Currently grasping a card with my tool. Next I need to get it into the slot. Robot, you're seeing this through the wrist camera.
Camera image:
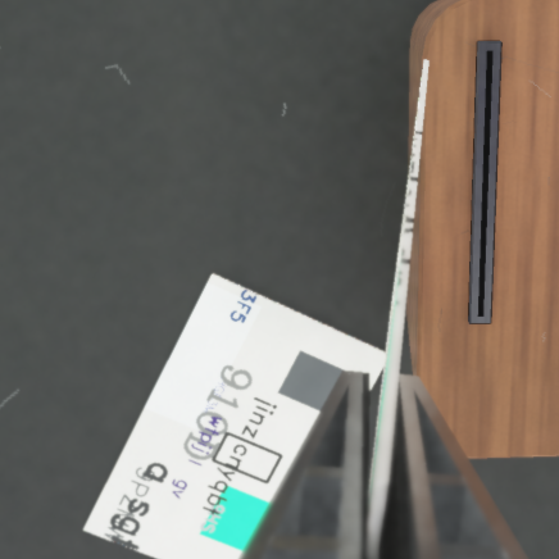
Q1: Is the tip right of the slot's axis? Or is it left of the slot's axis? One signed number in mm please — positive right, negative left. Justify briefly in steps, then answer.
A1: Tip at [408, 195], slot at [485, 188]
Gap along the axis ≈ 9.1 mm
Pushed straight in, it lands at [406, 184]
Its miss has a component of 78.8 px left
Scale that way ≈ 5.04 px/mm
Offset = 78.8 / 5.04 = 15.6 mm
Answer: -15.6
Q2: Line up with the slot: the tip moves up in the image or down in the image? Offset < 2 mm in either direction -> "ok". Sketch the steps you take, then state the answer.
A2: Tip at [408, 195], slot at [485, 188]
Gap along the axis ≈ 9.1 mm
Pushed straight in, it lands at [406, 184]
Its miss has a component of 5.9 px up in the image
Scale that way ≈ 4.92 px/mm
Offset = 5.9 / 4.92 = 1.2 mm
Answer: ok
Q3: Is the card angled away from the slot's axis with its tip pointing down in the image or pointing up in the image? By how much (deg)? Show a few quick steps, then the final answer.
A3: Tip at [408, 195]
50 mm back along its center line: [385, 392]
If it were straight, that would be at [425, 294]
The difference has a component of 104.9 px down in the image
At about 7.38 px/mm, that's 104.9 / 7.38 = 14.2 mm
Its tail end leans asin(14.2 / 50) = 16° that way, so its tip points up in the image
Answer: Up, 16°
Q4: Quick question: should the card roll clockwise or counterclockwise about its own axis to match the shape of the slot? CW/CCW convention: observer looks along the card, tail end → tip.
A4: Counterclockwise
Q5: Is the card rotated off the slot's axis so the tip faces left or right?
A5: Right
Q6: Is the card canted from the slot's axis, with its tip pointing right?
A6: Yes
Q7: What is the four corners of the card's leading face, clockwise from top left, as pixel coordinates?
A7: [422, 66], [428, 67], [396, 304], [391, 303]
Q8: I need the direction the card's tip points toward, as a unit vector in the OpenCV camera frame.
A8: [0.02, -0.47, 0.88]
